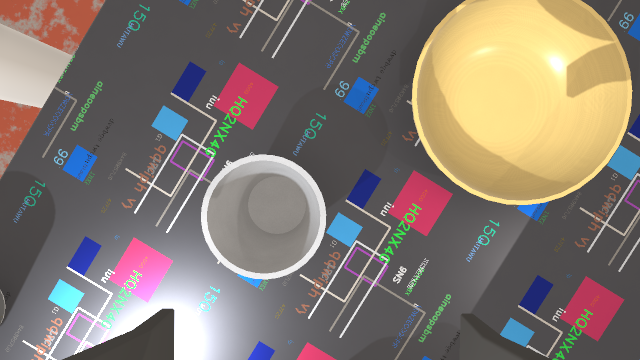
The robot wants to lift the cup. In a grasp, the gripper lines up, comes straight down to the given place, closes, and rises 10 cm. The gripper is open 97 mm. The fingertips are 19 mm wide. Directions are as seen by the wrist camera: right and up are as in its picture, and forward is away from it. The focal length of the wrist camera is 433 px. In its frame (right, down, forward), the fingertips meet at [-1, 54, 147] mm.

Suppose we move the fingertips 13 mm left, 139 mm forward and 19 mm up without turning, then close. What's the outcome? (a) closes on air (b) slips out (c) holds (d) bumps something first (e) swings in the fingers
d
